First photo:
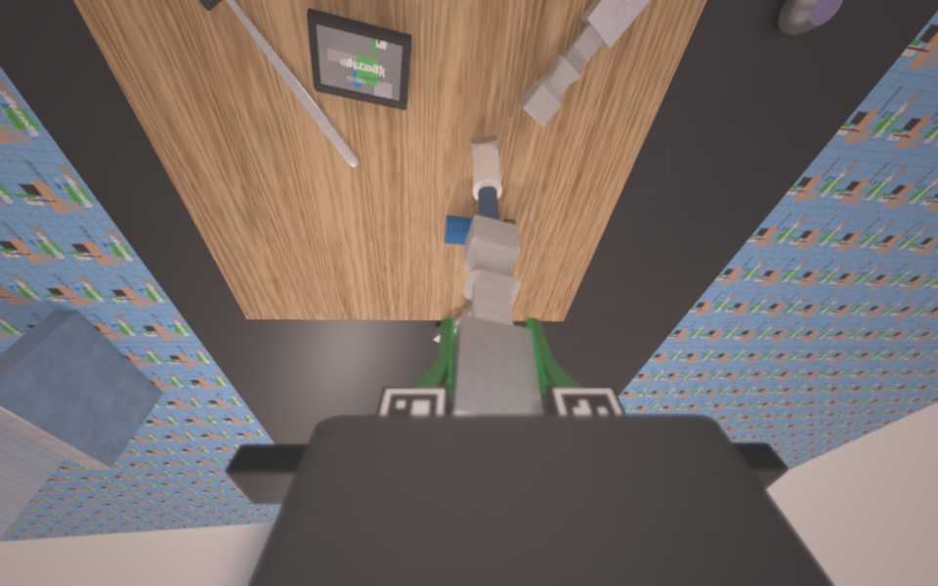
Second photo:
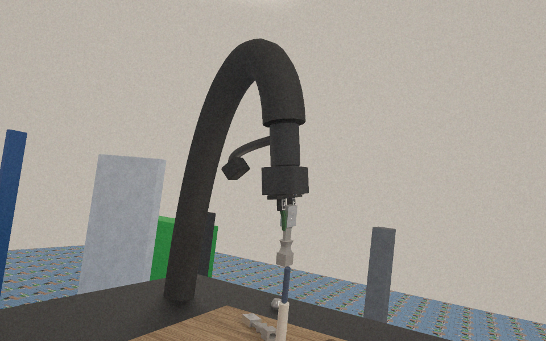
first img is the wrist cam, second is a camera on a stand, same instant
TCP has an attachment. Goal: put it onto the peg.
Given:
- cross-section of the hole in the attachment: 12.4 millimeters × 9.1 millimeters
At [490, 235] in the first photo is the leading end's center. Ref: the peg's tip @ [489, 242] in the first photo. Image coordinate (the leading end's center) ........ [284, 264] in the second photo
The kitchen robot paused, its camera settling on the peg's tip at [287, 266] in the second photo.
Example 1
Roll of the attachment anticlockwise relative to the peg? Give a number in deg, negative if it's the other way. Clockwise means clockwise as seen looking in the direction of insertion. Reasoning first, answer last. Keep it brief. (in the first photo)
Across its leading end, its midline runs from [469, 230] to [511, 240]
Matched to the peg, that would run from [468, 237] to [513, 233]
So it's rolled about 23° clockwise
So: -23
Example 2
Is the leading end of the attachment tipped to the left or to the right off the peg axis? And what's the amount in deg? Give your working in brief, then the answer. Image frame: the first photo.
Leading end at [490, 235]
50 mm back along its center line: [491, 314]
If it were straight, that would be at [495, 314]
The difference has a component of 3.4 px to the left
At about 2.83 px/mm, that's 3.4 / 2.83 = 1.2 mm
Its back end leans asin(1.2 / 50) = 1° that way, so its leading end points to the right
So: Right, 1 degree
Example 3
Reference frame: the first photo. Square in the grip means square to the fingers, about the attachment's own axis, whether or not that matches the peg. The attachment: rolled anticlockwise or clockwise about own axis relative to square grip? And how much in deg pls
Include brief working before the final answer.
Across its leading end, its midline runs from [469, 230] to [511, 240]
Square in the fingers, that would run from [468, 234] to [513, 236]
So it's rolled about 14° clockwise
So: Clockwise, 14 degrees
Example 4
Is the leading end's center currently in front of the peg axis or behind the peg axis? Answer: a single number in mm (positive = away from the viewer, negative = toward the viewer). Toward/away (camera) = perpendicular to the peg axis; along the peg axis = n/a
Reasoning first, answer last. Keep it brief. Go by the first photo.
The first photo: leading end at [490, 235], peg at [489, 242]
The second photo: leading end at [284, 264], peg at [287, 266]
Let g be the gap along the axis, d the offset away from the first photo's camera, and s the offset to the right in the first photo
s ≈ 0.6 mm
In the first photo it looks -3.4 mm out along the axis: 0.57 g + 0.82 d = -3.4
In the second photo it looks 3.0 mm out along the axis: 0.96 g - 0.06 d + 0.27 s = 3.0
Solving: g = 2.6 mm, d = -5.9 mm
So: -5.9
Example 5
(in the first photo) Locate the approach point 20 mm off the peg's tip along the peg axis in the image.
[491, 268]
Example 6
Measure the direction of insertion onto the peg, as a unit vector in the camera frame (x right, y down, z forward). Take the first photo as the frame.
[0.02, -0.68, 0.73]
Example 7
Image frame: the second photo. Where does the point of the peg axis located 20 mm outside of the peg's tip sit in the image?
[289, 253]
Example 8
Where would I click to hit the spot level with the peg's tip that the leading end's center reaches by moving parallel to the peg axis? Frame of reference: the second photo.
[284, 266]
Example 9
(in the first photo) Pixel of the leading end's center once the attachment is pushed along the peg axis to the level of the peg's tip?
[490, 232]
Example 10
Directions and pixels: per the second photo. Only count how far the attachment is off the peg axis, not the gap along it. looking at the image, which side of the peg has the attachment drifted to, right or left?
left
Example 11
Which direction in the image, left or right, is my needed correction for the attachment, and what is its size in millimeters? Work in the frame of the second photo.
Right, 5.6 mm
